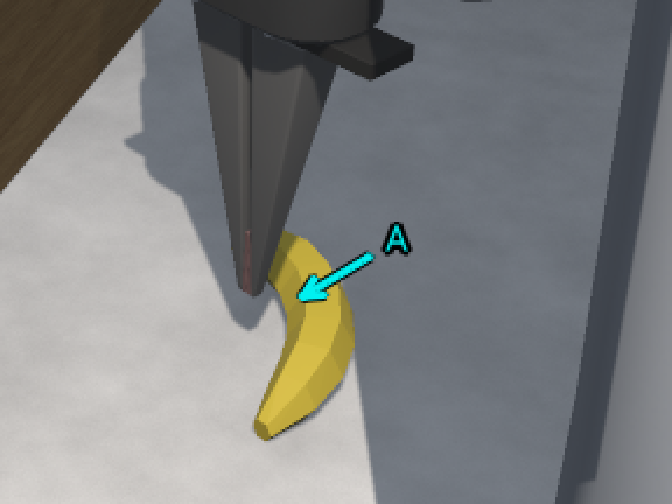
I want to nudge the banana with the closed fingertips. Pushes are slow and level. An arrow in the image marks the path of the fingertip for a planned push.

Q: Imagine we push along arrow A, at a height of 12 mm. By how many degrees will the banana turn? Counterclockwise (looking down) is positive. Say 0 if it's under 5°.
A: 11
